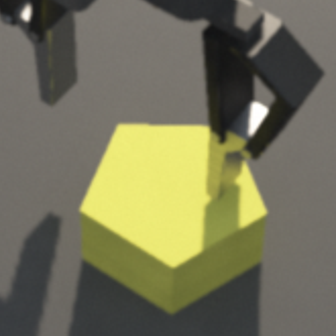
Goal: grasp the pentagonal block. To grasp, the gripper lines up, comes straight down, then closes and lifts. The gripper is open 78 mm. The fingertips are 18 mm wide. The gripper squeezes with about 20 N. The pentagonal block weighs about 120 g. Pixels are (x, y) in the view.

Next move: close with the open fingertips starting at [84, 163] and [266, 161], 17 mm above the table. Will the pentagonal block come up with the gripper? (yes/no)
yes
